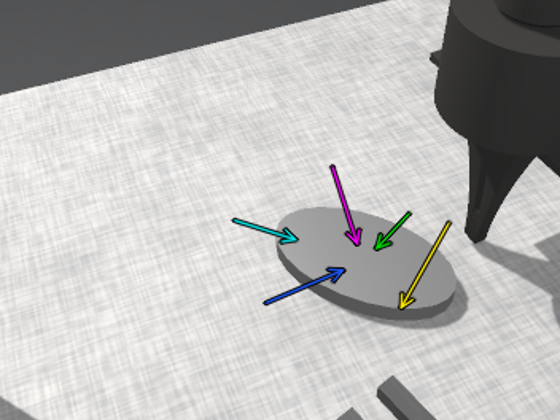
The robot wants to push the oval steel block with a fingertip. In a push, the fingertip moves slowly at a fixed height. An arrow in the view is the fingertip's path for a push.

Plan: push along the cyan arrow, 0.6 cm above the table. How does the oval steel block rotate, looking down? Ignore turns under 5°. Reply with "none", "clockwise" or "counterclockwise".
none

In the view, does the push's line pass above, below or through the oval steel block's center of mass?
Through it

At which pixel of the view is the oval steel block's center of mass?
(362, 260)

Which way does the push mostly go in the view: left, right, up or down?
right
